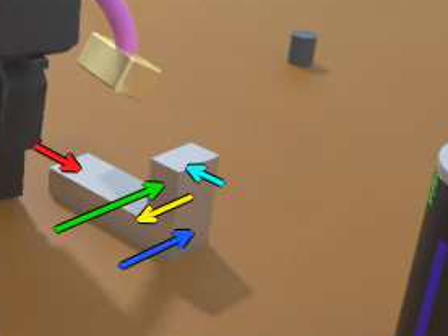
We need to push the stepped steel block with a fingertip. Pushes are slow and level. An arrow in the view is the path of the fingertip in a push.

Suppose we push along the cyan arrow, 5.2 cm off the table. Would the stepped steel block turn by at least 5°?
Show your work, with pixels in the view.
The push goes from (221, 183) to (189, 167).
In the view, it goes mostly left.
The center of mass is at (142, 199). Projected to the push's height, it's at (147, 147).
The push's line passes through the center of mass.
Pushing left, through the center of mass, slides it with almost no turn.
Answer: No.
